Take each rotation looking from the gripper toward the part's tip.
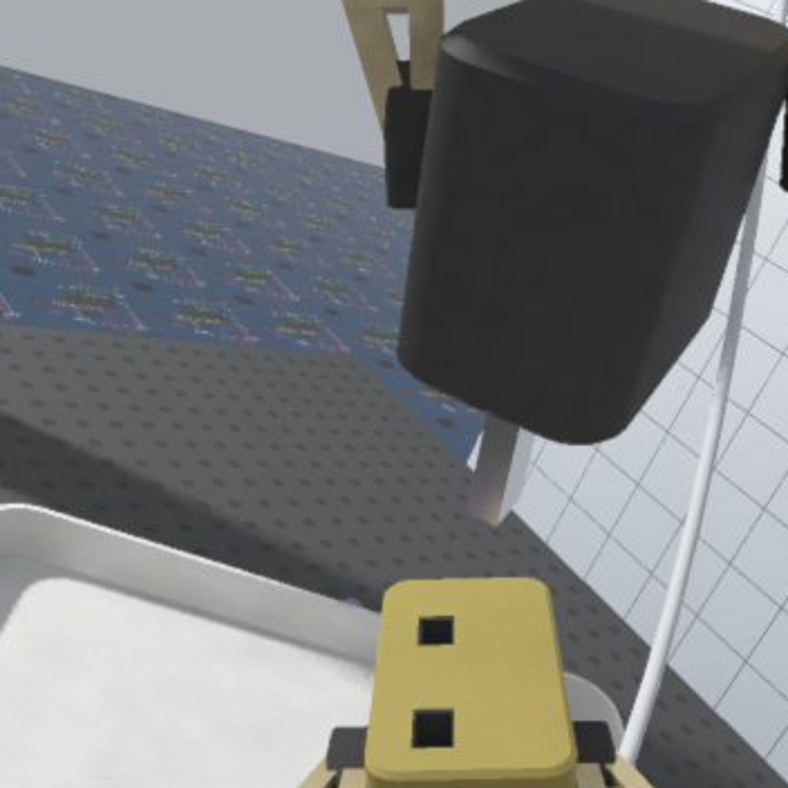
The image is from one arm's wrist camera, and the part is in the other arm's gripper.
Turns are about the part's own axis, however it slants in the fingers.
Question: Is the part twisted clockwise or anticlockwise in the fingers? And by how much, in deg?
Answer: Clockwise, 29 degrees
